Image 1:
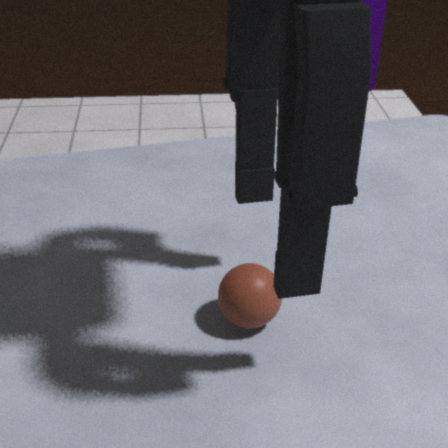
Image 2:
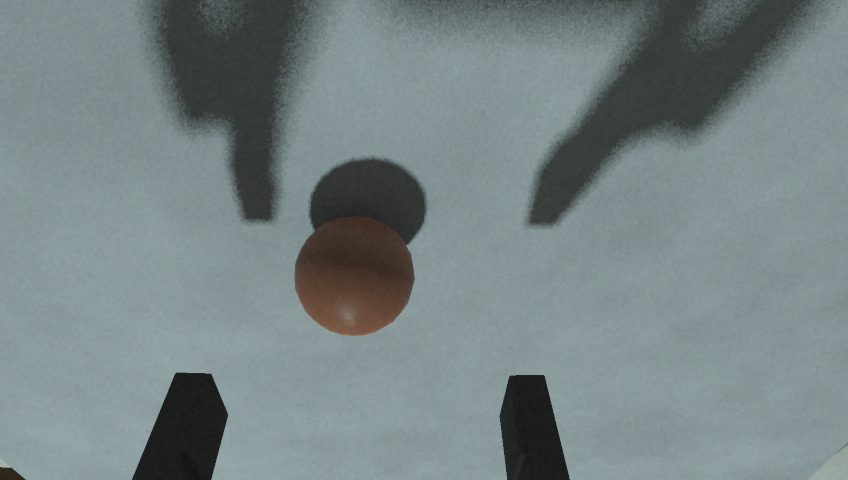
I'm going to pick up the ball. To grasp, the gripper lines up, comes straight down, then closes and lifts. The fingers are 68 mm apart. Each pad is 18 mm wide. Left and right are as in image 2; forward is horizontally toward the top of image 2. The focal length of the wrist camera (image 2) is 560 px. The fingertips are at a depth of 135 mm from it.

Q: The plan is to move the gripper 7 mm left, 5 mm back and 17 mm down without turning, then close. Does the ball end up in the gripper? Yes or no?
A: No
